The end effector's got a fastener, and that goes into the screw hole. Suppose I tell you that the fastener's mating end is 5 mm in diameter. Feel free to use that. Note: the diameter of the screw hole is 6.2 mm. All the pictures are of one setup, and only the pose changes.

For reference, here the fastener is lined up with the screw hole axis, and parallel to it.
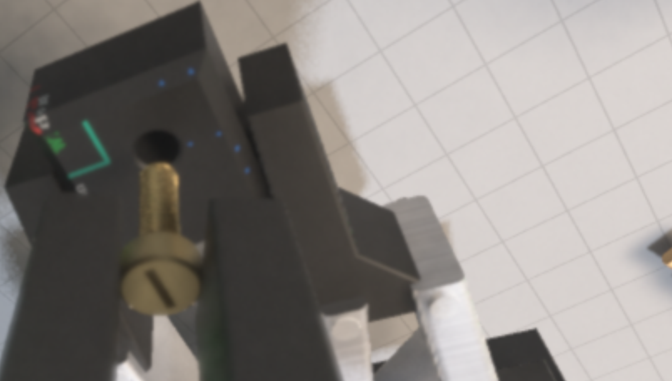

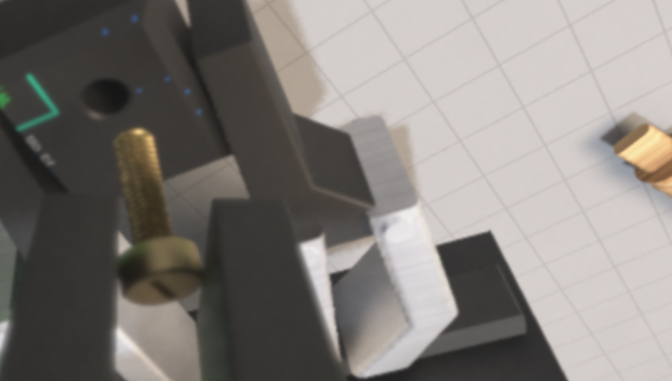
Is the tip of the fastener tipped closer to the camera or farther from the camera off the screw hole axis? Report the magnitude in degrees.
Closer, 13 degrees
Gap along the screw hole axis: 9.5 mm

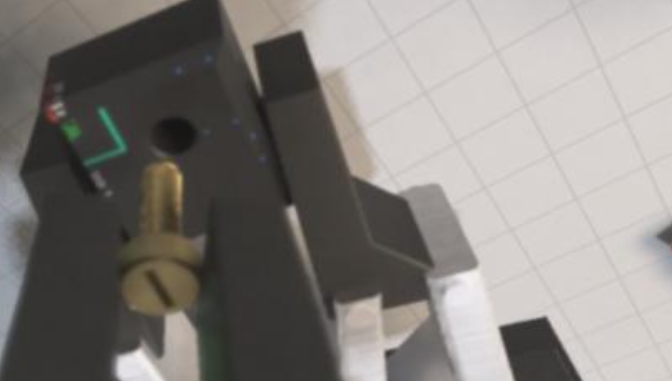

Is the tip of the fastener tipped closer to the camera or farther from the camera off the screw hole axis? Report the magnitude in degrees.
0 degrees
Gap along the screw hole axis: 6.9 mm

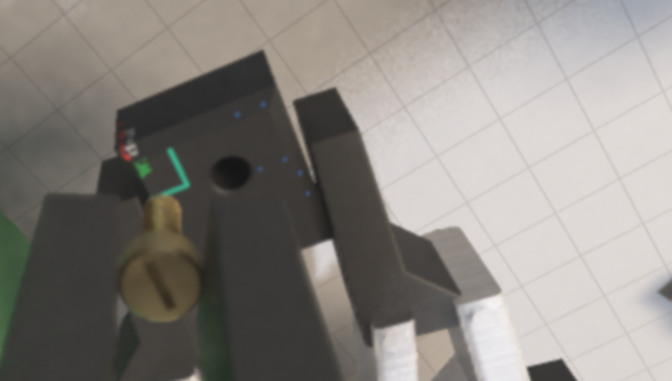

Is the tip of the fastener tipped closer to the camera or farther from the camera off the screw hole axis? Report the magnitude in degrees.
Farther, 10 degrees
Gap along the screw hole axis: 17.7 mm

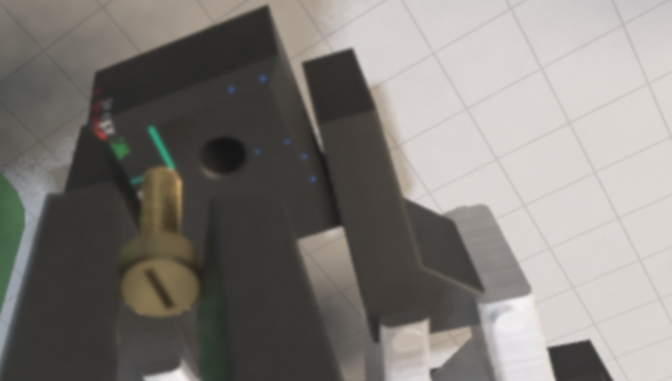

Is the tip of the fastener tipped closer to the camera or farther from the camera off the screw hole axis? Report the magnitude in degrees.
Farther, 2 degrees
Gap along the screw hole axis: 3.8 mm

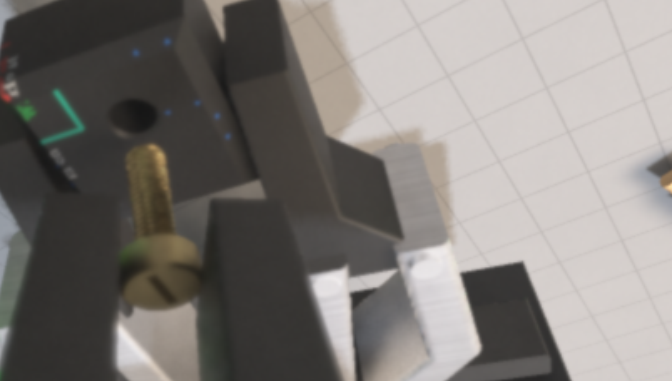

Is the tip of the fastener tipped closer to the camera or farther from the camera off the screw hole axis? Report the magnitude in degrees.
0 degrees
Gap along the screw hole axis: 5.2 mm

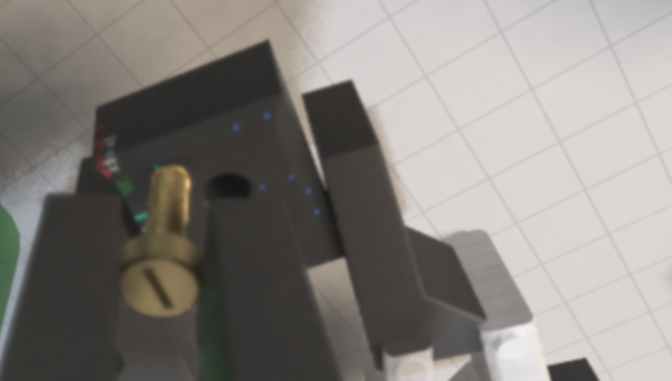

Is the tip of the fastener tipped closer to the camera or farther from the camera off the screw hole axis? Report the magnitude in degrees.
Farther, 2 degrees
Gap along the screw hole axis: 0.8 mm

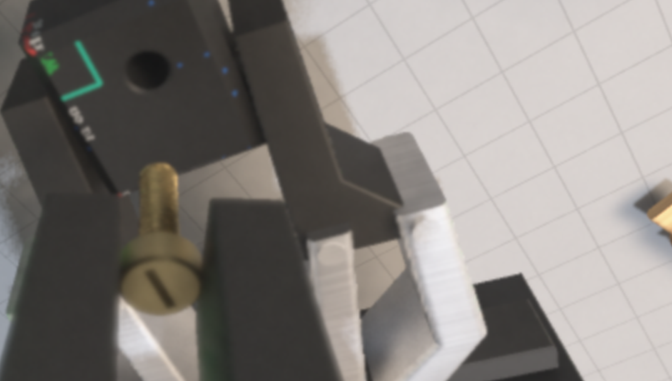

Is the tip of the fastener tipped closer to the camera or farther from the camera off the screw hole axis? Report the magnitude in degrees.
0 degrees
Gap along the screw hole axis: 16.2 mm
